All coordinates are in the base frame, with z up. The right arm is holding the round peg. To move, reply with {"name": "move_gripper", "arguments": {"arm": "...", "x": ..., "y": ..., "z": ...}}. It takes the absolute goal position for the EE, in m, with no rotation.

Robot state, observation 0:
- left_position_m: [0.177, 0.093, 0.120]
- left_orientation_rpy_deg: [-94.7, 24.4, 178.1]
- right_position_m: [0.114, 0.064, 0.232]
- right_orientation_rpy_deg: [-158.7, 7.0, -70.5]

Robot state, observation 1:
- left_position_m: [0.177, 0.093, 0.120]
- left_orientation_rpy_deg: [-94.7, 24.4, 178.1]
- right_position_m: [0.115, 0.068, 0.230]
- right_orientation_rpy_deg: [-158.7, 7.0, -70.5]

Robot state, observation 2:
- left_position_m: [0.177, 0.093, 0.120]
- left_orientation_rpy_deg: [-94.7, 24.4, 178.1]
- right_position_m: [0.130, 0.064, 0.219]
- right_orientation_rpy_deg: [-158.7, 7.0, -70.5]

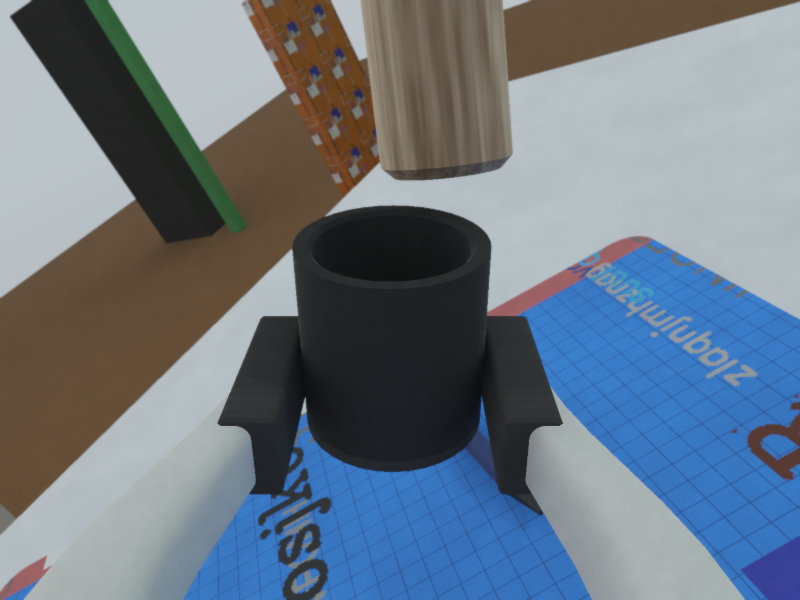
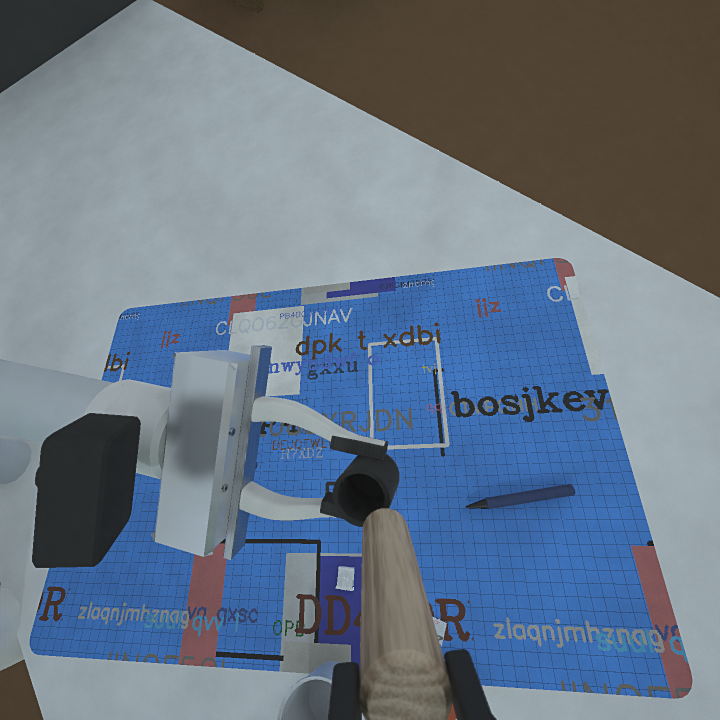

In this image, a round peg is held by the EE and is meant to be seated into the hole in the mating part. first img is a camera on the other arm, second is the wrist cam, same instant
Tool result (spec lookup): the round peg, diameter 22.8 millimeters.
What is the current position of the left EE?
[0.177, 0.093, 0.120]
